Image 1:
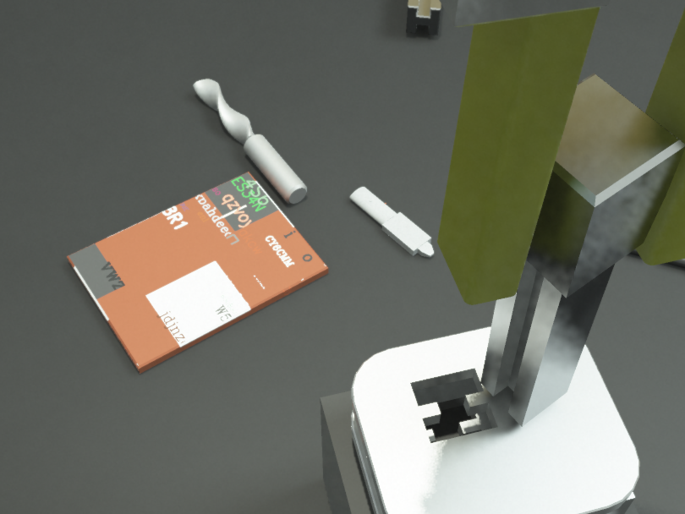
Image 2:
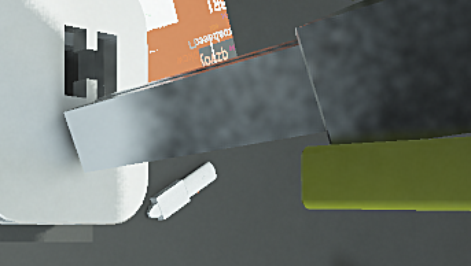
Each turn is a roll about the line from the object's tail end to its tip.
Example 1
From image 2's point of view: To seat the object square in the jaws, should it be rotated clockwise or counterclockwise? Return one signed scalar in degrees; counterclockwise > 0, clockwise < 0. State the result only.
-20.5

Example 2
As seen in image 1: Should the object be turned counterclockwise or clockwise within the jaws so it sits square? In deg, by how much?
Clockwise, 20.5°
